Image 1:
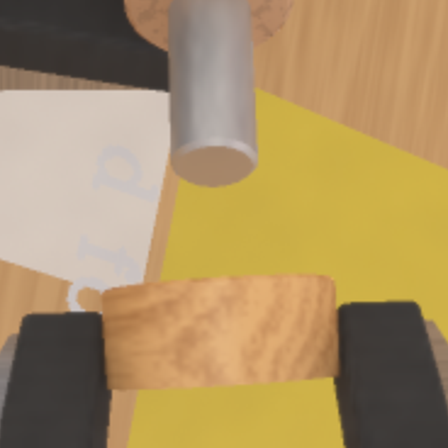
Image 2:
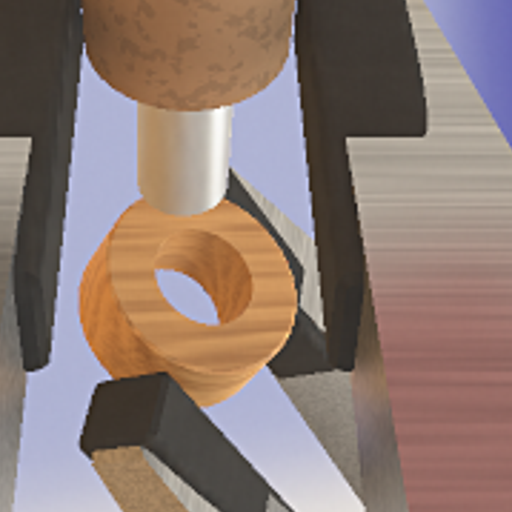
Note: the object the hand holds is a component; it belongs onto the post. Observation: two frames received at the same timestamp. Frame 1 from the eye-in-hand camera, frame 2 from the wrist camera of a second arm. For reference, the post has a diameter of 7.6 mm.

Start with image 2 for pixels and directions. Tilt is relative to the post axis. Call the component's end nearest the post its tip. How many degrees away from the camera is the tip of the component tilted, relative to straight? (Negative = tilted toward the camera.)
-5°

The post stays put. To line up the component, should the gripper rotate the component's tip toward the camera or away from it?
Rotate the tip 5° away from the camera.

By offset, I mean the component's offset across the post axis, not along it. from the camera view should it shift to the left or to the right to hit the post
to the left

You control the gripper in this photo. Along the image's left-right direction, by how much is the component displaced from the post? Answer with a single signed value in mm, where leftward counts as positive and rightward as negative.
-2.3 mm

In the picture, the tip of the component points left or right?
right

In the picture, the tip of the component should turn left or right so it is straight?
left
